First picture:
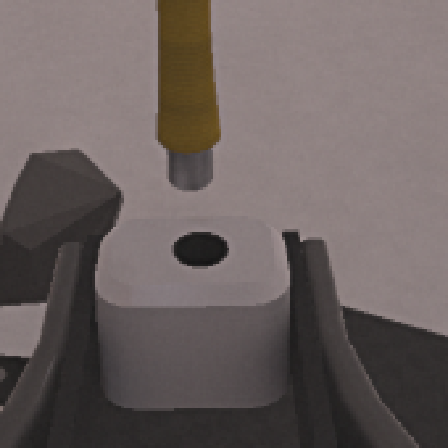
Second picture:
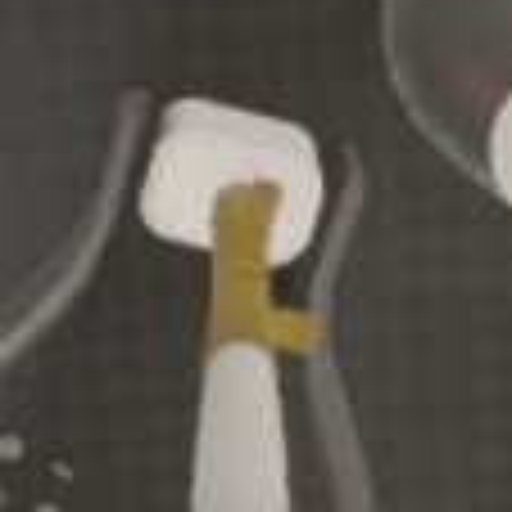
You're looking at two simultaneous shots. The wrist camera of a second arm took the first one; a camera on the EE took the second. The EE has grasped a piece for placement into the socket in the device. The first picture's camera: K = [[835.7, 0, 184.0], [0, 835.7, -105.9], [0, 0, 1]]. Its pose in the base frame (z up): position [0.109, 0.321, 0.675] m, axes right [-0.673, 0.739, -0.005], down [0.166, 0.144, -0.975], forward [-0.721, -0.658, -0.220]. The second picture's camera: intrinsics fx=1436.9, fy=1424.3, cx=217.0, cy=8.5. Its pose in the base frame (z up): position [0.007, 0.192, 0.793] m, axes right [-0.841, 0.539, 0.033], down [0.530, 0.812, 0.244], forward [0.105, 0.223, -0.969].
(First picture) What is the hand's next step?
Tilt the piece's tail end 4.3 degrees away from the viewer, pivoting on its tip. Shift the piece 1.0 mm to the right and 3.7 mm toward the viewer. Then slide it straight in.
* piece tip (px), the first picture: [190, 177]
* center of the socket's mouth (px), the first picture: [200, 248]
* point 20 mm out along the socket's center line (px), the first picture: [196, 102]
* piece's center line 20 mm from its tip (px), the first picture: [185, 36]
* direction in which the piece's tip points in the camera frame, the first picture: [0.04, 0.95, 0.30]
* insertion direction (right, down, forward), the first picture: [0.03, 0.97, 0.22]
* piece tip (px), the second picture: [241, 200]
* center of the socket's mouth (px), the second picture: [239, 205]
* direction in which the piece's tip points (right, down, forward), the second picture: [0.02, -0.31, 0.95]
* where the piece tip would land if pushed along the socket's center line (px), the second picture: [239, 179]
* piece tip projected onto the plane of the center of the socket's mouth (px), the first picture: [192, 231]
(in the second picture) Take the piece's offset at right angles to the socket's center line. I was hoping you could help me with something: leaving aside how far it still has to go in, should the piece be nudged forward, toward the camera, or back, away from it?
back
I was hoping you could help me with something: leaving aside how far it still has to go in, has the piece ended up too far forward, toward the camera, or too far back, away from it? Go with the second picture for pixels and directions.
forward
